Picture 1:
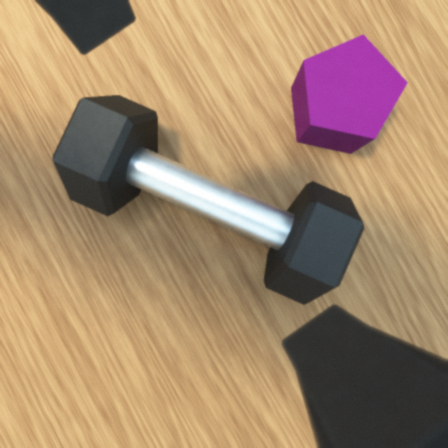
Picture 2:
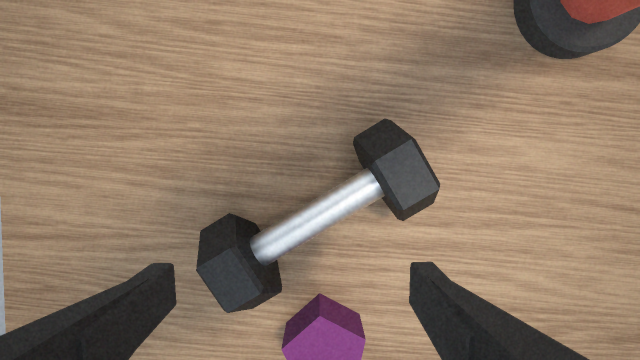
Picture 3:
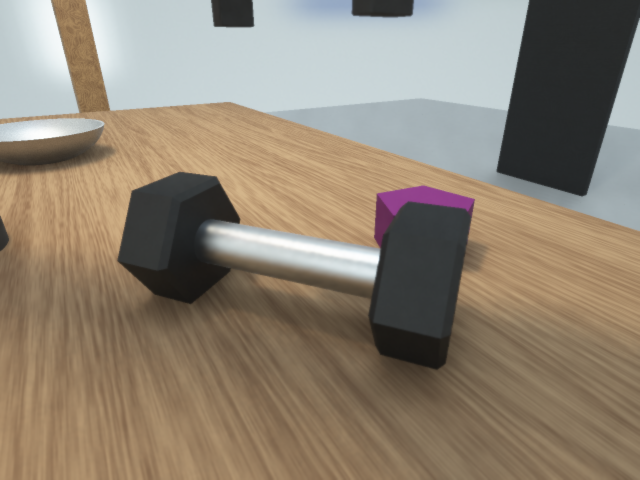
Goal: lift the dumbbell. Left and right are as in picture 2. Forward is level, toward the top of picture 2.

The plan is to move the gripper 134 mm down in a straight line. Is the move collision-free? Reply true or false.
false
